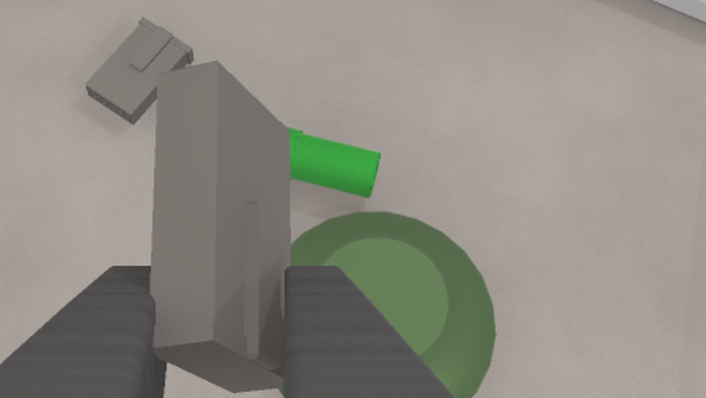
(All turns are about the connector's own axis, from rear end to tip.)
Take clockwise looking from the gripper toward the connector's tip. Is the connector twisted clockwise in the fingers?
no
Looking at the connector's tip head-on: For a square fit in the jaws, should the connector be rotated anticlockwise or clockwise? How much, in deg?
23° anticlockwise
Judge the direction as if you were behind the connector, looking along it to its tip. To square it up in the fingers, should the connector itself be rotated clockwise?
yes
